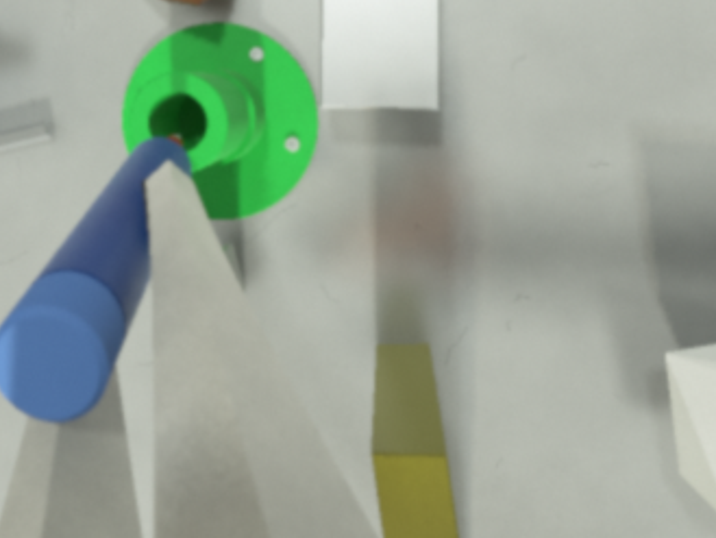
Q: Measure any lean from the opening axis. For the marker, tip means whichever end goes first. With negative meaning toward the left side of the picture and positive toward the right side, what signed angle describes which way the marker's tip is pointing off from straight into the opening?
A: -7°

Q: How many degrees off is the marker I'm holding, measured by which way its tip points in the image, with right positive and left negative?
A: -7°

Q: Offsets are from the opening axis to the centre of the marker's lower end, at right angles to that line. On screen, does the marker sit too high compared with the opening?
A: No

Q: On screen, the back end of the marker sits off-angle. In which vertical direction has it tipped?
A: Down
